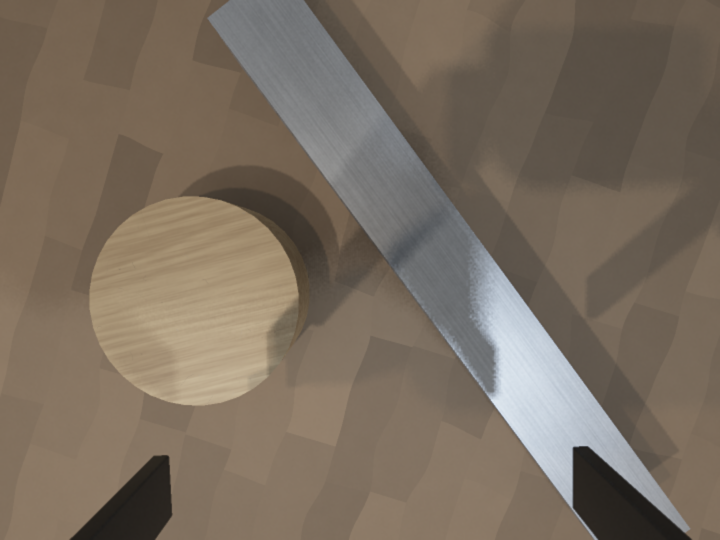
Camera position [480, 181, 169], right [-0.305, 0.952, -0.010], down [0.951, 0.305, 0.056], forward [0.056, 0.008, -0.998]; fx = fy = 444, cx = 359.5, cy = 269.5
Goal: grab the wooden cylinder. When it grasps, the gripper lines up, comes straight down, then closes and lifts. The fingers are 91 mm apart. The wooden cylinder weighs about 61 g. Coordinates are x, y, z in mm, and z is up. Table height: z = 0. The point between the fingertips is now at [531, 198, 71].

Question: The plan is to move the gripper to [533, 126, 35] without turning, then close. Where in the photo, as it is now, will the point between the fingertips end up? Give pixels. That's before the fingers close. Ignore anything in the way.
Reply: [144, 353]

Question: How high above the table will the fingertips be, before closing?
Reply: 35 mm

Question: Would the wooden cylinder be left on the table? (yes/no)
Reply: yes

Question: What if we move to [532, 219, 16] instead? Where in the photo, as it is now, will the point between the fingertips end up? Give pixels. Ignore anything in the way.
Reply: [423, 418]

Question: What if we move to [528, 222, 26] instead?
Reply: [439, 421]

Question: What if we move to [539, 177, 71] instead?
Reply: [269, 484]

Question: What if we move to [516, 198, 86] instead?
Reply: [395, 448]
